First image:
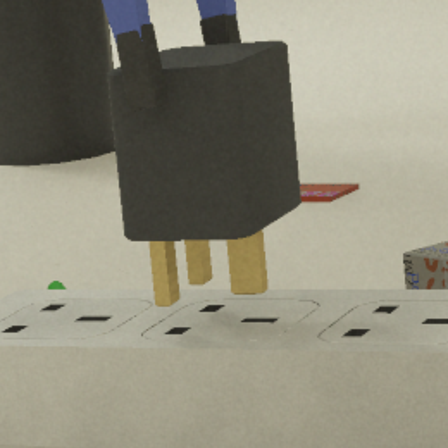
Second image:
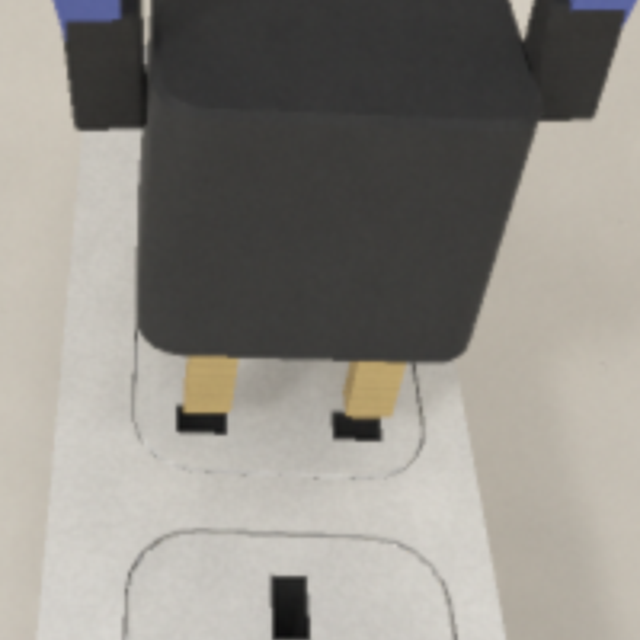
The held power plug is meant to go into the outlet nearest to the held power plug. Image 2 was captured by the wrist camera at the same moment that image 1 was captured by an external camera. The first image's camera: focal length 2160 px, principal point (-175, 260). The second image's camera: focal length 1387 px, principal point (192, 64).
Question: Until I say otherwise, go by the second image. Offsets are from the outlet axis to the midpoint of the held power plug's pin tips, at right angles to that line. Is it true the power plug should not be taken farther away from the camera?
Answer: No
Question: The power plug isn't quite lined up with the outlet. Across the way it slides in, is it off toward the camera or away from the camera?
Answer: toward
